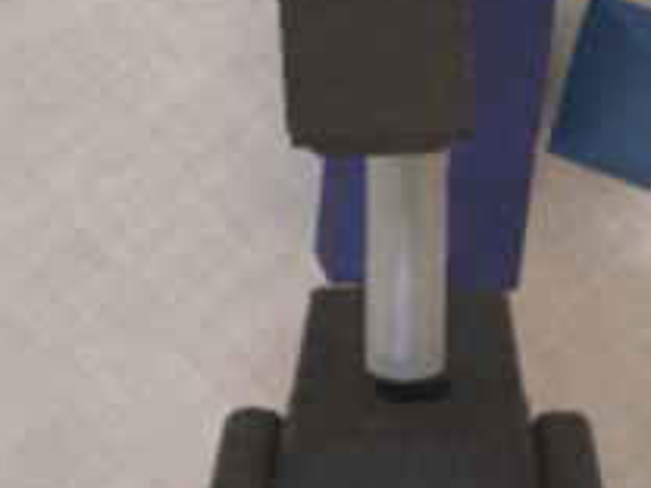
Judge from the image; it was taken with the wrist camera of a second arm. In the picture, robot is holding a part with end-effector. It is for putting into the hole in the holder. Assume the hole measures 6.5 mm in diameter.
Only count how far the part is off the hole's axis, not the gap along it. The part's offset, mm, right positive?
-1 mm

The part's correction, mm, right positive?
1 mm

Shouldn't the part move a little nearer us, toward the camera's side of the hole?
No
